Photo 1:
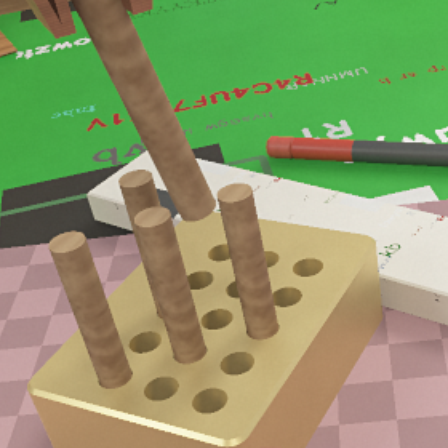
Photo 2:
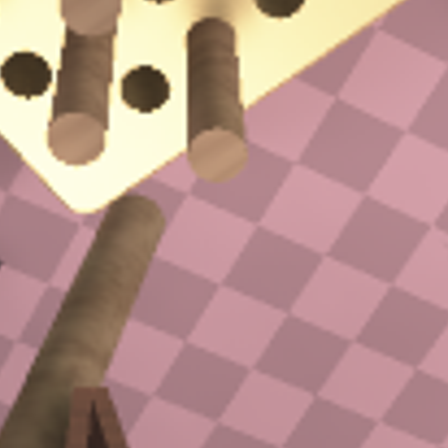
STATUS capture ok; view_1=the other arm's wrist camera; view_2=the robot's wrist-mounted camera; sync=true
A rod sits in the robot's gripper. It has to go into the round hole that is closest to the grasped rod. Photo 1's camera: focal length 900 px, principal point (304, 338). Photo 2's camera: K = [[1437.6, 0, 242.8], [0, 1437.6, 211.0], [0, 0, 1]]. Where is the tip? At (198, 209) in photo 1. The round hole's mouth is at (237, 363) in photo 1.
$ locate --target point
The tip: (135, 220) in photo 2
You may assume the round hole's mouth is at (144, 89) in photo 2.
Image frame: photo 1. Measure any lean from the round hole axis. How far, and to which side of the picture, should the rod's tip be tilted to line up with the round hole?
10.6° to the left
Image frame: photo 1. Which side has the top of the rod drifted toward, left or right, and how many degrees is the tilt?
Left, 10.6°
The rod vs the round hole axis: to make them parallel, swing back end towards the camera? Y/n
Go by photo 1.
no
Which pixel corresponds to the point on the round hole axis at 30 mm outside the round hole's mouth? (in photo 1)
(209, 247)
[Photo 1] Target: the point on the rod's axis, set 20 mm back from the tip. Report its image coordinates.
(154, 119)
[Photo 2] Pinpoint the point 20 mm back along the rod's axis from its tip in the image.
(95, 310)
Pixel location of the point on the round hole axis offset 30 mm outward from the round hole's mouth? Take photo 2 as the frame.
(140, 189)
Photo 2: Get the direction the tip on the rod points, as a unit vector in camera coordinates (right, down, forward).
[0.15, -0.48, 0.87]
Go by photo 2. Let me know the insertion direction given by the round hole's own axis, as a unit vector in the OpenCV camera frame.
[-0.04, -0.49, 0.87]
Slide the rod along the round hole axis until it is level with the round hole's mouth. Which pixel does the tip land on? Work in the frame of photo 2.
(142, 86)
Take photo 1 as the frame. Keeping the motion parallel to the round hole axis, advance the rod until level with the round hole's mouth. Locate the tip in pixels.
(235, 362)
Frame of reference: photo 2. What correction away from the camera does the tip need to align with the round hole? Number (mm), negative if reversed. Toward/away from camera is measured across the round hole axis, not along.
0
